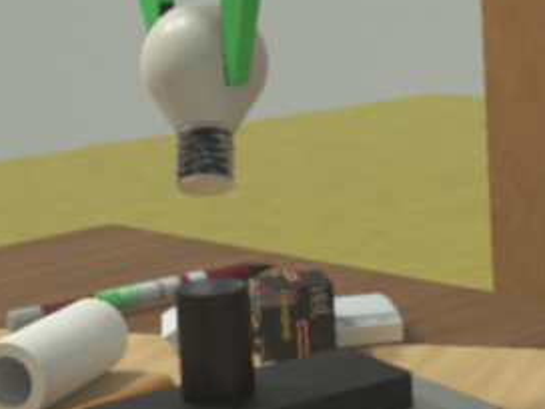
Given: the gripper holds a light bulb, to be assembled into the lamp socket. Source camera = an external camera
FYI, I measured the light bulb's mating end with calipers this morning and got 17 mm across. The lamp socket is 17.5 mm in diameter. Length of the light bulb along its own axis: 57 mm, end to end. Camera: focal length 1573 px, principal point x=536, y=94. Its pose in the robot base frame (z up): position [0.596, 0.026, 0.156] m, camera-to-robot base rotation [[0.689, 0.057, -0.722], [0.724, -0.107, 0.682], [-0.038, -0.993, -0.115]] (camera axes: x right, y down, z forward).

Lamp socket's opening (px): x=211, y=286
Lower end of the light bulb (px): x=205, y=187
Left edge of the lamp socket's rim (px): x=180, y=289
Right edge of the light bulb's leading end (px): x=233, y=186
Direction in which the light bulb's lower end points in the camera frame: [0.08, 0.92, -0.38]
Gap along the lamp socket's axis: 28.8 mm
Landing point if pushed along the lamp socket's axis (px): x=212, y=286
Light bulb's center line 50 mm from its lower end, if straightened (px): x=194, y=12

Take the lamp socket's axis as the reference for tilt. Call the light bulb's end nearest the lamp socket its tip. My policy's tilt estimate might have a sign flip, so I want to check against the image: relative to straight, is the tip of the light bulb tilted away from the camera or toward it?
The tip is tilted toward the camera.

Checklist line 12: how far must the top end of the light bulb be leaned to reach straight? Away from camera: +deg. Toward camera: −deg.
-29°

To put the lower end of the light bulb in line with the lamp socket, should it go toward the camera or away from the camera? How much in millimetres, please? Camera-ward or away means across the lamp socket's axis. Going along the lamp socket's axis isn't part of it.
Unclear from this view: somewhere between 9.0 mm toward and 2.0 mm away. A closer look or another angle would help.

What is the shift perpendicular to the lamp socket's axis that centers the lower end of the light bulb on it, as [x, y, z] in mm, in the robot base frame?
[0.0, -0.1, 0.0]

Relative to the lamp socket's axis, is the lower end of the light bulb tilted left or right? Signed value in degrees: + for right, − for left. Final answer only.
-3

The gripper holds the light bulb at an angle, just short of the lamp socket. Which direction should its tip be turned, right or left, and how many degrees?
Right, 3 degrees

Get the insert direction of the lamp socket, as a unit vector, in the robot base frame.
[0.00, 0.00, -1.00]

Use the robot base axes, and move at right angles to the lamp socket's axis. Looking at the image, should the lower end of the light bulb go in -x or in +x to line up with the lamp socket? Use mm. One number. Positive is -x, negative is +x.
0.0
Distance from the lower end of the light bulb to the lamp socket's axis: 0.1 mm
